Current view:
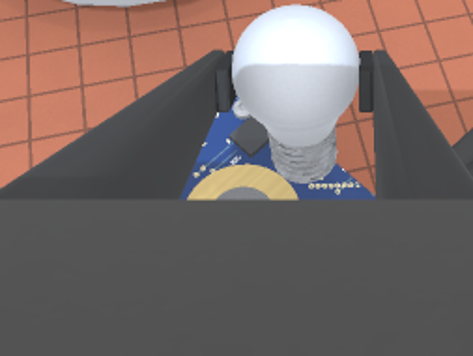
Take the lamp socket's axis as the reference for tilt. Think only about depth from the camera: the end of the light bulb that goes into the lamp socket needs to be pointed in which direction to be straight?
Away from the camera
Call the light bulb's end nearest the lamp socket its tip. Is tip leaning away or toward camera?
toward
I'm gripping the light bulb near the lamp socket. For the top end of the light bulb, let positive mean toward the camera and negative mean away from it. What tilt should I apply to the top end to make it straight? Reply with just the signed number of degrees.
5
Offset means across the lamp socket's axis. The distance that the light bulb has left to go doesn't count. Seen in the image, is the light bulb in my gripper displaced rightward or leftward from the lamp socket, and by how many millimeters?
Rightward, 14.7 mm
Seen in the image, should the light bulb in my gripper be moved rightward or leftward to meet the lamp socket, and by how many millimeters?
Leftward, 14.7 mm
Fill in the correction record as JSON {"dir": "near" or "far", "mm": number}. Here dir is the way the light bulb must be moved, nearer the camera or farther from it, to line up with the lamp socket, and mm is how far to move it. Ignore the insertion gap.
{"dir": "near", "mm": 6.9}
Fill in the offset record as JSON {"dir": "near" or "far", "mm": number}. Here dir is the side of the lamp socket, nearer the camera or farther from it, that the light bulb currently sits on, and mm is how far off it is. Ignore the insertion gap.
{"dir": "far", "mm": 6.9}
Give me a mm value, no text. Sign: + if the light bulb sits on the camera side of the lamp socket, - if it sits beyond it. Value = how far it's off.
-6.9
